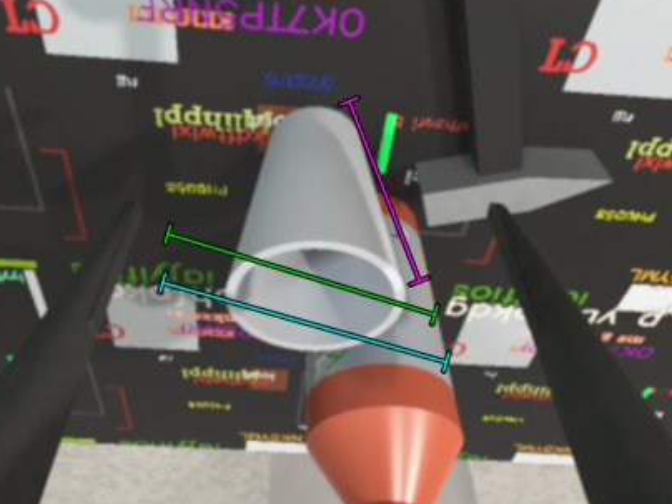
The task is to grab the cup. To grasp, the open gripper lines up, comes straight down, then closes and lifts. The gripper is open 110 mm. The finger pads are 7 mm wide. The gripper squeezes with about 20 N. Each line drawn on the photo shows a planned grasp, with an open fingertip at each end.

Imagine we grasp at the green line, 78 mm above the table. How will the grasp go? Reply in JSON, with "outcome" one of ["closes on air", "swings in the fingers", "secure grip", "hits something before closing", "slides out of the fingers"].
{"outcome": "secure grip"}
